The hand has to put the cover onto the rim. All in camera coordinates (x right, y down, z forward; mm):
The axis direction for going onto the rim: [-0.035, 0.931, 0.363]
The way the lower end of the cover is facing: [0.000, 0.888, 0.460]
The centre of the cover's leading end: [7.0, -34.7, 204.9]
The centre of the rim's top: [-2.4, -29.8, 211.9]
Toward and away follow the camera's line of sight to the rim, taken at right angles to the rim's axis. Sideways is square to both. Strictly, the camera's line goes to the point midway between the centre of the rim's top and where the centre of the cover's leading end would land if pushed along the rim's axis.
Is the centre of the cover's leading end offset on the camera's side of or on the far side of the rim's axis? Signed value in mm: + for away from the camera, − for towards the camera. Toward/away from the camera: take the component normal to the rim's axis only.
-5

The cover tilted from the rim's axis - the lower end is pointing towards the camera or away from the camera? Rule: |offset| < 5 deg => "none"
Away

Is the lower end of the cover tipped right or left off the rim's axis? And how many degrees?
Right, 2 deg

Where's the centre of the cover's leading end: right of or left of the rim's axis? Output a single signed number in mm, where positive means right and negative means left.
9
